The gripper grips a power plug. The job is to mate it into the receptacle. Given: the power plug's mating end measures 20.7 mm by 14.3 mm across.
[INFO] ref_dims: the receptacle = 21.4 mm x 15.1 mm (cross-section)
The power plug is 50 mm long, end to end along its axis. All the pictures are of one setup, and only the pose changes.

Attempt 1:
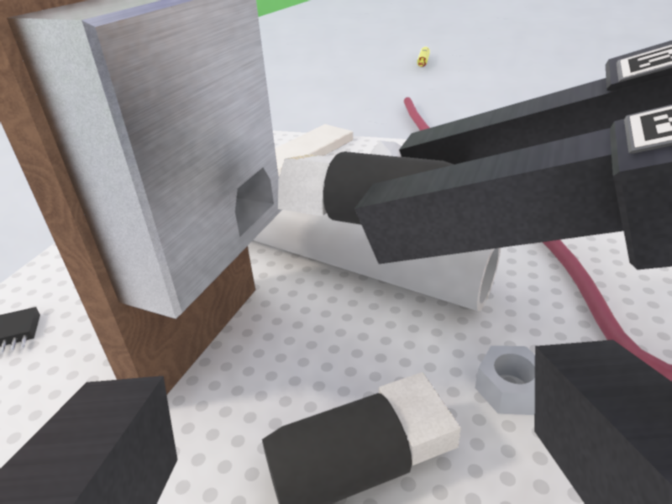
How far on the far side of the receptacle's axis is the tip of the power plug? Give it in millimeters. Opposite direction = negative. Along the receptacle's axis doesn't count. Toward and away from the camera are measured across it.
1

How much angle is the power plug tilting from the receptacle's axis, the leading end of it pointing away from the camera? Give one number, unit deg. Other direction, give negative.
2

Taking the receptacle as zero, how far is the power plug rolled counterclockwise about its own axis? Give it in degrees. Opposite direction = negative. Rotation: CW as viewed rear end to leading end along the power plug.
-19

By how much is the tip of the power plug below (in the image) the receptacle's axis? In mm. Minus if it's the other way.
-8
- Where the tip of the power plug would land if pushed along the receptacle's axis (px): [260, 174]

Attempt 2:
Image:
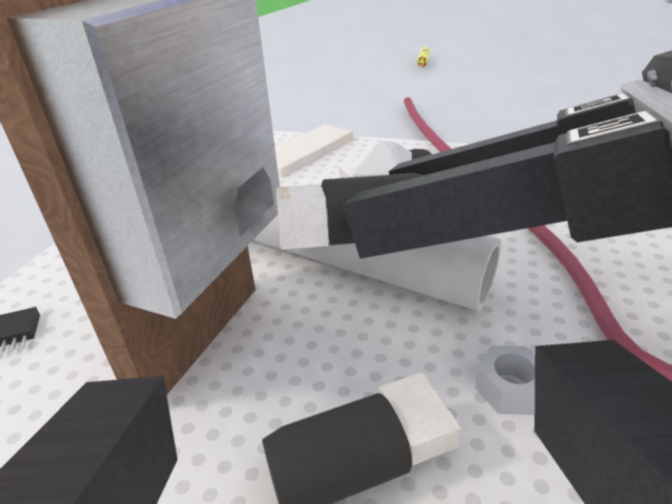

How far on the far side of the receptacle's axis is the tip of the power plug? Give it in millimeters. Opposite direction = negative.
2

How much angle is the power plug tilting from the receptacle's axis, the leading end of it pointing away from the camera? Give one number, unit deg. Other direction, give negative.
-27

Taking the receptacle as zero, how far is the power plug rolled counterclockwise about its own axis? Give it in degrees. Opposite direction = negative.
-12

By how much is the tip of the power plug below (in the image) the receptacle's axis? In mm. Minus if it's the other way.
4
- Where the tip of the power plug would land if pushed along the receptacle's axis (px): [255, 211]

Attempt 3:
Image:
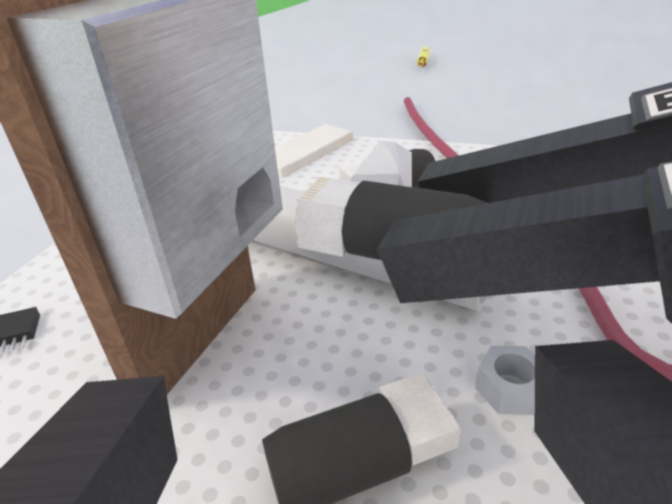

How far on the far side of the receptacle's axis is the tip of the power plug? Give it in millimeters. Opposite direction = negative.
0

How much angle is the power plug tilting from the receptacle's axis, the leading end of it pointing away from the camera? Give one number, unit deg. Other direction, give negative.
0

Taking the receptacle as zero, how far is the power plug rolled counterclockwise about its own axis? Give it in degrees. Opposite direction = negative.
0

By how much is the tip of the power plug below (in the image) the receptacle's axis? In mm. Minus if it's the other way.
0
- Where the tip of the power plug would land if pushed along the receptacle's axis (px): [254, 199]

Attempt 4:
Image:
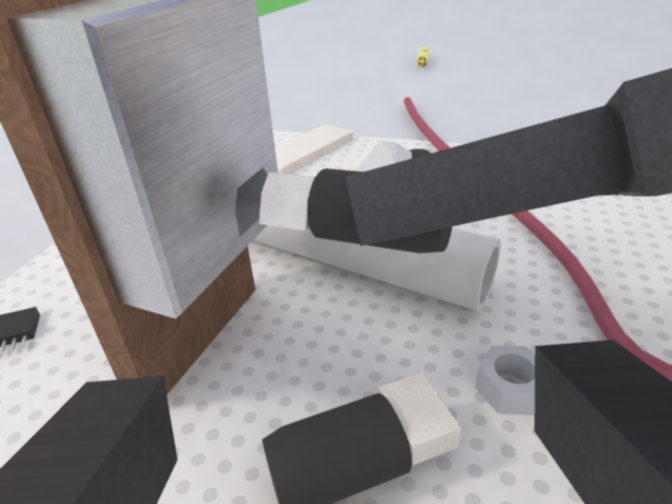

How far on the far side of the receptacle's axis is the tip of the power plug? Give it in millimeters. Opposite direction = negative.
-4

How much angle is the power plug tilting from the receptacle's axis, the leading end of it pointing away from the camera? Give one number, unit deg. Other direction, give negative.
1

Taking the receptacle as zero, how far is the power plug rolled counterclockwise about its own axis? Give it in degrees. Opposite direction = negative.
-27

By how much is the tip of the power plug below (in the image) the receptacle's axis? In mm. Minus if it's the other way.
-2
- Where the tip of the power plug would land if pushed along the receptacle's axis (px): [247, 192]

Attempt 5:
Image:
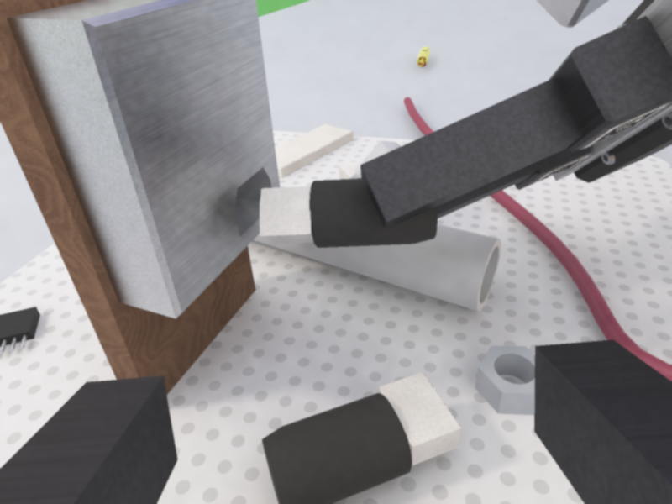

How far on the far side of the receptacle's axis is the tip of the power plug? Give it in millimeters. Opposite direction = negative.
-2

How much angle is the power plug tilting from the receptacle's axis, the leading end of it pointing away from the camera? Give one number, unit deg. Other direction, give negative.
-17

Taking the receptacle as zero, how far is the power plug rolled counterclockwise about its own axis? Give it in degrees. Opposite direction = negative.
-40

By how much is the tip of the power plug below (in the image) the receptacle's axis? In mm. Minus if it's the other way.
5
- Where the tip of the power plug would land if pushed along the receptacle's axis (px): [248, 213]

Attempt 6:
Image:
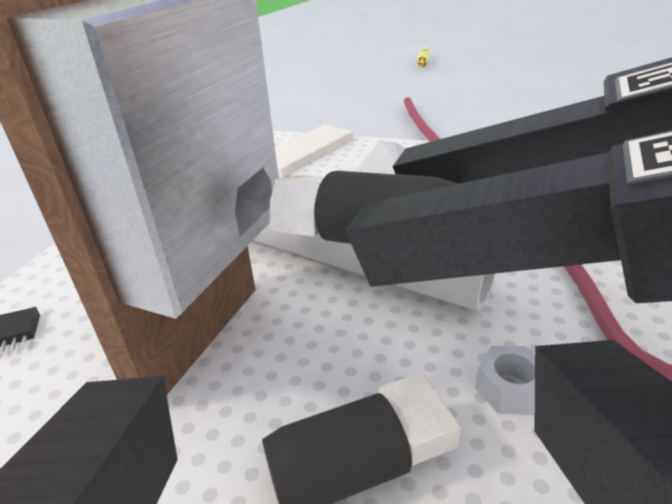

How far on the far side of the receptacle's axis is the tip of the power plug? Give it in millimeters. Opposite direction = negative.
-1

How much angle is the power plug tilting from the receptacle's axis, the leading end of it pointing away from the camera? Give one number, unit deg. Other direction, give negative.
4

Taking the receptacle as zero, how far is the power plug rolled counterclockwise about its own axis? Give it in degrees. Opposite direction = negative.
-20

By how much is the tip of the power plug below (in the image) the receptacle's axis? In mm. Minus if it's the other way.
-1
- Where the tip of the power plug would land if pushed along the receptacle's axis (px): [252, 194]
